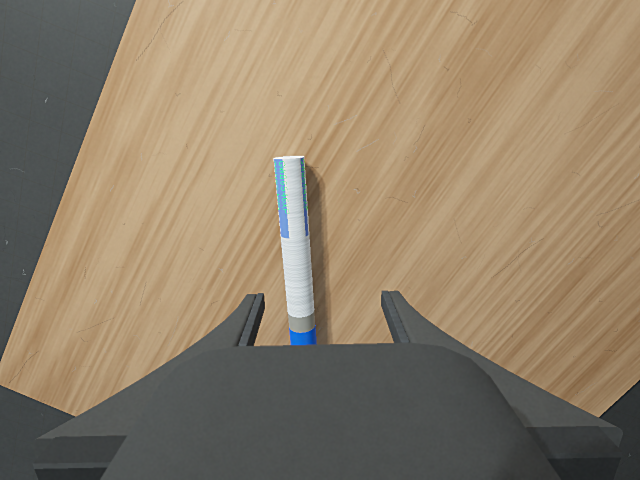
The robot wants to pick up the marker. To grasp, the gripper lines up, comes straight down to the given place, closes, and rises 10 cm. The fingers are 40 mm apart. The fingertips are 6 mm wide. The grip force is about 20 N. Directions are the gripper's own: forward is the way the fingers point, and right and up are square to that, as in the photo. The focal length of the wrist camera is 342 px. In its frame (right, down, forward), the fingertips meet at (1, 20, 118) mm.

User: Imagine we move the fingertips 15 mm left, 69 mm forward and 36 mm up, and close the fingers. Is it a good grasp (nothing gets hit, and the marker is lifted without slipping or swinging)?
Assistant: No

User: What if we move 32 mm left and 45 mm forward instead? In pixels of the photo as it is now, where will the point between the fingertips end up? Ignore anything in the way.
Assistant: (254, 254)

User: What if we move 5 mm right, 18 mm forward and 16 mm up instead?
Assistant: (335, 238)
